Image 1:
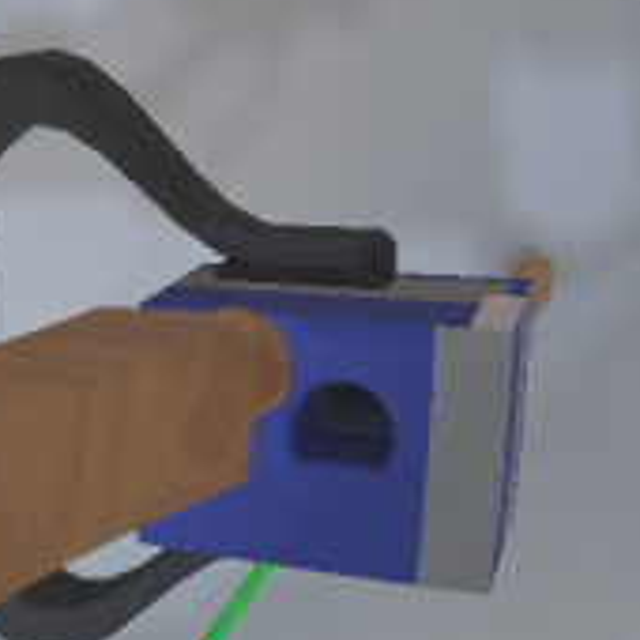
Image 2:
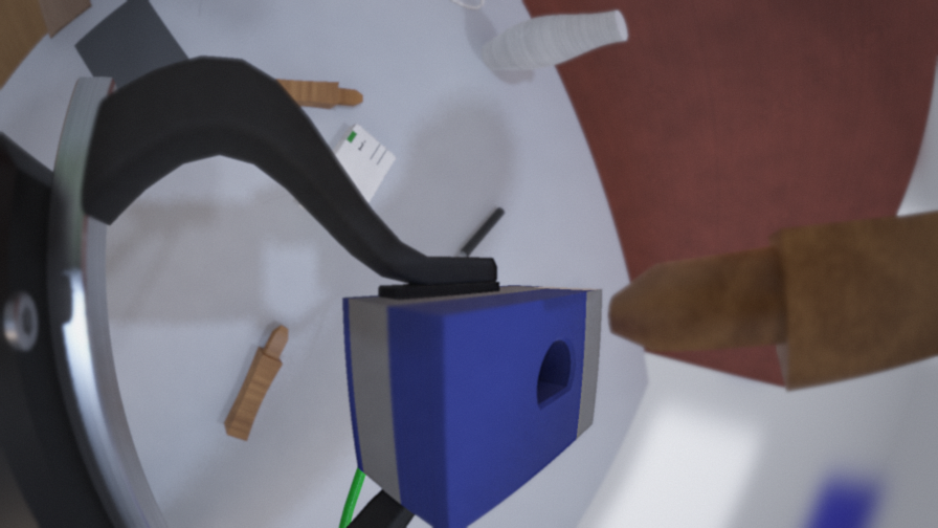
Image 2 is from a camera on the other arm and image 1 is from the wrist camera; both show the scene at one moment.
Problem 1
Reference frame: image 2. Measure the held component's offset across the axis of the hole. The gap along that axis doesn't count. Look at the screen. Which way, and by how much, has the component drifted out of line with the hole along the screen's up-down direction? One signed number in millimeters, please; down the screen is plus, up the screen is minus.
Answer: -10 mm
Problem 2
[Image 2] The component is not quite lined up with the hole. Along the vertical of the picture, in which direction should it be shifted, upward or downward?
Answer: Downward
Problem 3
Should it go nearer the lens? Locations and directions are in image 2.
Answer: No
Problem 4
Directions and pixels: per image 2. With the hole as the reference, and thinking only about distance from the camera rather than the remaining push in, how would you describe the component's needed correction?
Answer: Further from the camera
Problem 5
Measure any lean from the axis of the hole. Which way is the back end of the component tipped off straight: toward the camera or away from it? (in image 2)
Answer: The back end is tipped toward the camera.
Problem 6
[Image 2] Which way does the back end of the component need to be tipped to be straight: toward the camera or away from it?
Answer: The back end needs to be tipped away from the camera.
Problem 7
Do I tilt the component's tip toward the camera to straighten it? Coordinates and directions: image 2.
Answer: Yes.
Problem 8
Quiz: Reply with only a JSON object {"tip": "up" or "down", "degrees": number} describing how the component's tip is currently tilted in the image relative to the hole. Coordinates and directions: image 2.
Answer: {"tip": "down", "degrees": 6}
